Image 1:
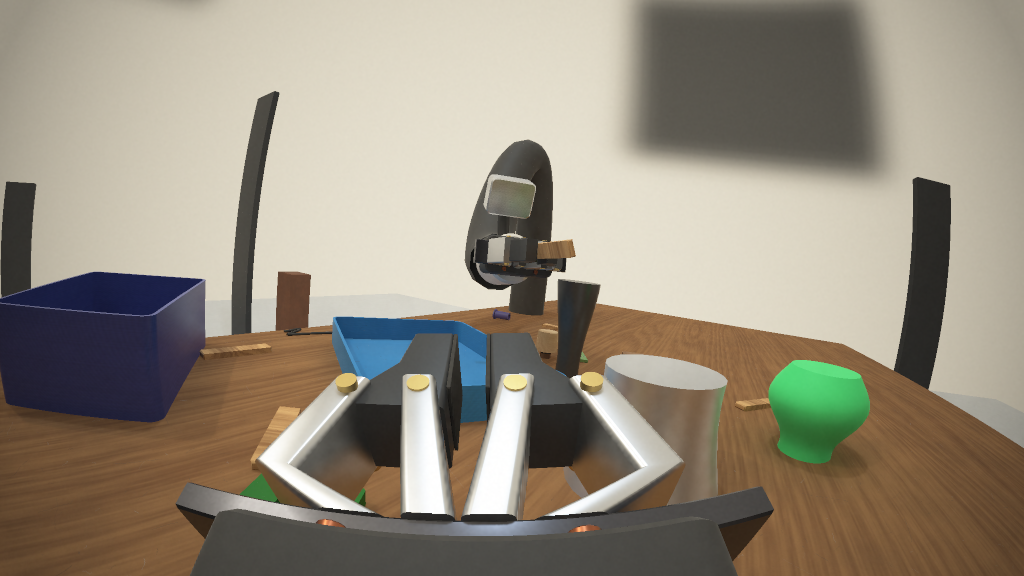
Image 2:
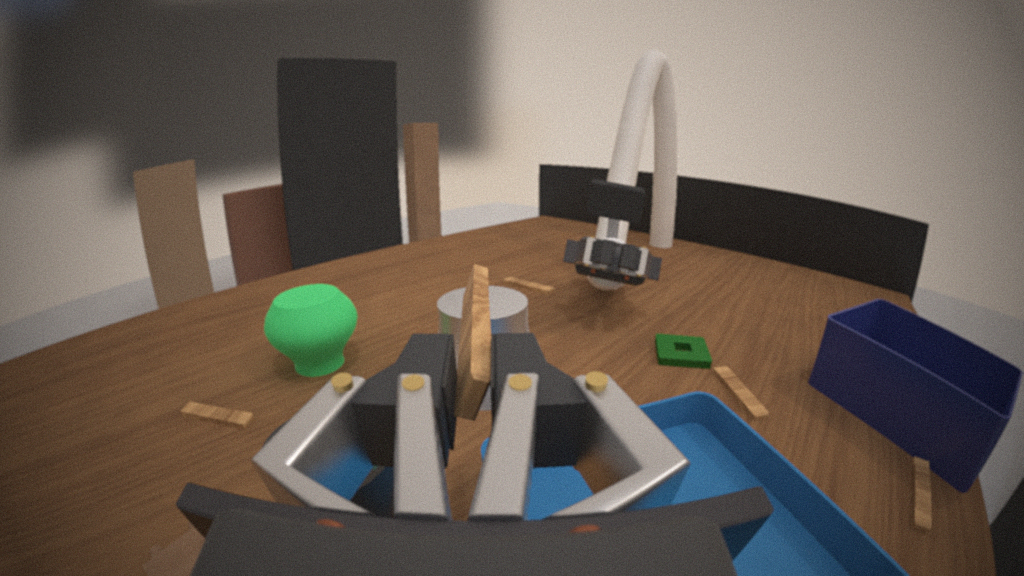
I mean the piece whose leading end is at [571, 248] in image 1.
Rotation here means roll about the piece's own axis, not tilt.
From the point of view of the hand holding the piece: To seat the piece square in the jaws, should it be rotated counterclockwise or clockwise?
Counterclockwise
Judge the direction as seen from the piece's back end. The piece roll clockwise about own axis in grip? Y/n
Yes
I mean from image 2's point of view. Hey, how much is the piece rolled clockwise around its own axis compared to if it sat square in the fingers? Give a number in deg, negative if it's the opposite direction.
20
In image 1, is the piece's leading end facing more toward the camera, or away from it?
Toward
